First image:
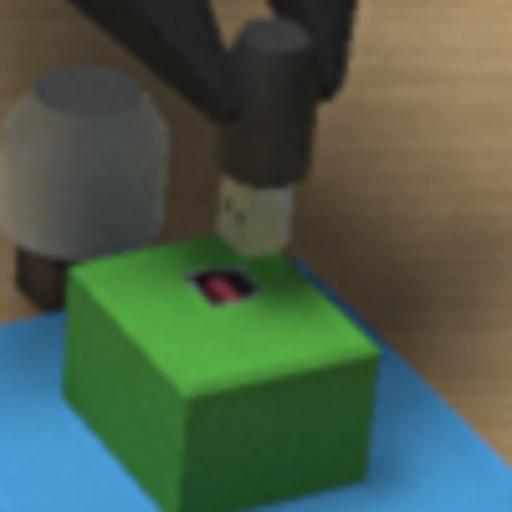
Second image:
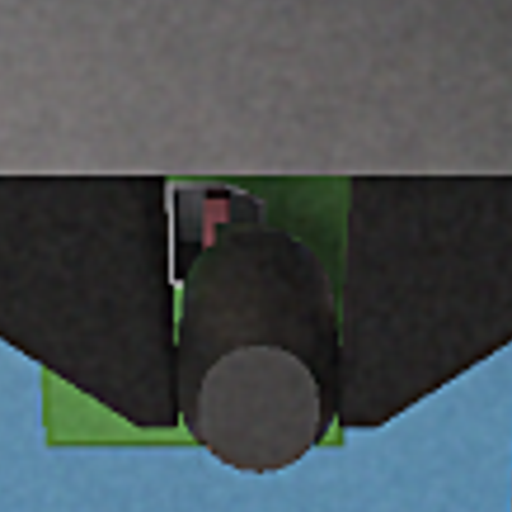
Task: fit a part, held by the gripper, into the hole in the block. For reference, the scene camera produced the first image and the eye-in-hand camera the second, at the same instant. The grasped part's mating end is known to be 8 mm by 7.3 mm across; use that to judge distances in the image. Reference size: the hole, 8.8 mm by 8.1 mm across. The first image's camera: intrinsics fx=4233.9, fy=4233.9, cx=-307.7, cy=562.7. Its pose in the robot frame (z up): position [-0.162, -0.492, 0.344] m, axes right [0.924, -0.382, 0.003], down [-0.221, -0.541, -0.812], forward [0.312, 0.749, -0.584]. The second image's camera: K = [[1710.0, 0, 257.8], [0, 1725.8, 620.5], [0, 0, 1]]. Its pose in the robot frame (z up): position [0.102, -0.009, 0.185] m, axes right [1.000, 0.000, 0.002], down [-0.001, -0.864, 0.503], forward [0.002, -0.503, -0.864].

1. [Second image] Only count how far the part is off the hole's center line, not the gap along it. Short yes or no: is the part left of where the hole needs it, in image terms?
No
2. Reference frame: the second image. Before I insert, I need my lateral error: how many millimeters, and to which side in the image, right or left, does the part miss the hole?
4 mm, right
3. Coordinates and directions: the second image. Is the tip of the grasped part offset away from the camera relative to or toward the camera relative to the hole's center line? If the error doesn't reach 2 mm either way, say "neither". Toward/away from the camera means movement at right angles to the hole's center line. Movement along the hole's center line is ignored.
neither
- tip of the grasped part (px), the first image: (254, 241)
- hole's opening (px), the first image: (224, 285)
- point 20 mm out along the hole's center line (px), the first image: (235, 160)
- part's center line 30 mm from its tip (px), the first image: (272, 49)
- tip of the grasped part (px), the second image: (256, 266)
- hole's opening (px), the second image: (216, 235)
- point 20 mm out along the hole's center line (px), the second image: (211, 311)
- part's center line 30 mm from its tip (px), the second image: (258, 399)
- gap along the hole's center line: 7 mm
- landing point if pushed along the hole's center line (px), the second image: (256, 242)
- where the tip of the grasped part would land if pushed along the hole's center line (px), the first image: (250, 282)
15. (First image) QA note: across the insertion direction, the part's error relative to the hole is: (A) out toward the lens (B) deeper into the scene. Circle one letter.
B
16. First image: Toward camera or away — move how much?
1 mm toward the camera.
